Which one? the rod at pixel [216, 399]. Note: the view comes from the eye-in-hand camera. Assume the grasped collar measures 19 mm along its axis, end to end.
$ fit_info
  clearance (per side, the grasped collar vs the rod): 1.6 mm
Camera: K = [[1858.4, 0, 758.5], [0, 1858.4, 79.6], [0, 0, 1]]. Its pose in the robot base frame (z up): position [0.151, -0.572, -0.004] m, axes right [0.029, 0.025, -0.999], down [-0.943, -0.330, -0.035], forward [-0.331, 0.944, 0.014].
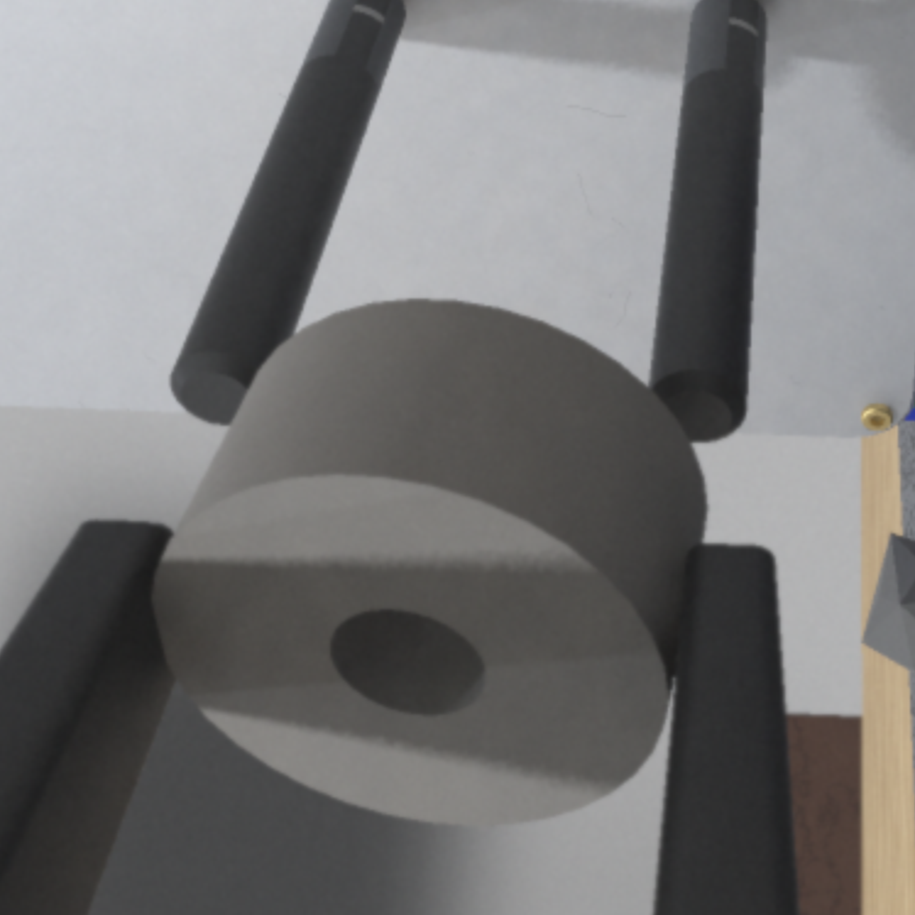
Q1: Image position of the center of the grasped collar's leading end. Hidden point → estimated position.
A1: (473, 478)

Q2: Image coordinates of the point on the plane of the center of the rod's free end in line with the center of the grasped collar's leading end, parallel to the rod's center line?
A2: (491, 397)

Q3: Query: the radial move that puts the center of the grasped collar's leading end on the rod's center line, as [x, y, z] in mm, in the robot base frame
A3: [-1.4, 0.4, 24.8]

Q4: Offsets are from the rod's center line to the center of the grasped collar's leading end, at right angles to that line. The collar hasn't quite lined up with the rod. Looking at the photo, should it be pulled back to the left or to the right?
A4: It should be pulled back to the left.

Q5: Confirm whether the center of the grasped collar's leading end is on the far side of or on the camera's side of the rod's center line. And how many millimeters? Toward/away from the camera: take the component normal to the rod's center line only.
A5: 9 mm to the camera's side

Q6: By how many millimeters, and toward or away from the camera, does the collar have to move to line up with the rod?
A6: 9 mm away from the camera.

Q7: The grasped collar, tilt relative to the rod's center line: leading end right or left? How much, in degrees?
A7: 6 degrees right

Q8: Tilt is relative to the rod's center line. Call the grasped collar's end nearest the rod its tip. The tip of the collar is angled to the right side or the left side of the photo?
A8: It is angled to the right side.

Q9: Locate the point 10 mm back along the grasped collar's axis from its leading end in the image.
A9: (441, 569)

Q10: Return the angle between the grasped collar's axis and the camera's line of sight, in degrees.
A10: 49

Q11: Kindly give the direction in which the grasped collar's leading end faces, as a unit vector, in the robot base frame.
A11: [0.26, 0.96, -0.10]

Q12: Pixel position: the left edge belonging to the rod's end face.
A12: (180, 389)

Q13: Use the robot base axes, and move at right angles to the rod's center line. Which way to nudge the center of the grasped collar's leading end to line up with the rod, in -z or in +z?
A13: +z

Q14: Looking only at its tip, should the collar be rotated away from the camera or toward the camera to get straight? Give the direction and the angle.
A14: Away from the camera, 2°

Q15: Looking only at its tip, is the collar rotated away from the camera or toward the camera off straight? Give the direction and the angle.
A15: Toward the camera, 2°

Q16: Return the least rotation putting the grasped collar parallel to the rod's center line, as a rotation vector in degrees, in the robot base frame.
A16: [6, -2, 0]

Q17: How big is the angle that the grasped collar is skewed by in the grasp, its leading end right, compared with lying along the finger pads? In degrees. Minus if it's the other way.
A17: 6
